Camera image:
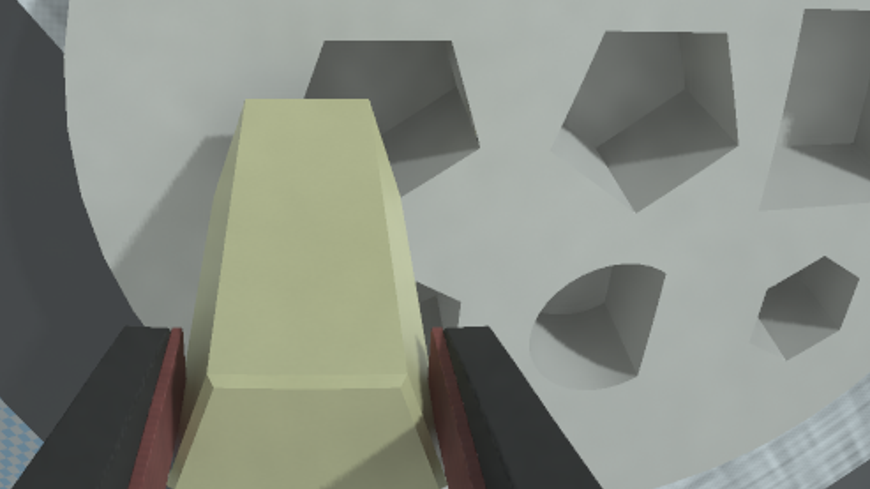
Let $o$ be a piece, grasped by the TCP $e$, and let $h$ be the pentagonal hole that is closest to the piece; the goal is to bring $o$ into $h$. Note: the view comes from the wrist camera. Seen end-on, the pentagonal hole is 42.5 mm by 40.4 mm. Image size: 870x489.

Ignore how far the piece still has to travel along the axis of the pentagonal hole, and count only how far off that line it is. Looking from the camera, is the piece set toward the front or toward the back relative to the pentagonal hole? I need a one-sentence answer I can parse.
It is set toward the back.
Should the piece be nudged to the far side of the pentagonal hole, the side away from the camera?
No
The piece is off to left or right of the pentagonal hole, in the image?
Left
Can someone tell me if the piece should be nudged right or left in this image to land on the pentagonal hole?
It should be nudged right.
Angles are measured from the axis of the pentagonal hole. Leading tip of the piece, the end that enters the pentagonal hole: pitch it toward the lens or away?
Away
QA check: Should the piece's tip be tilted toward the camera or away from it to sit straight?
The tip should be tilted 2° away from the camera.
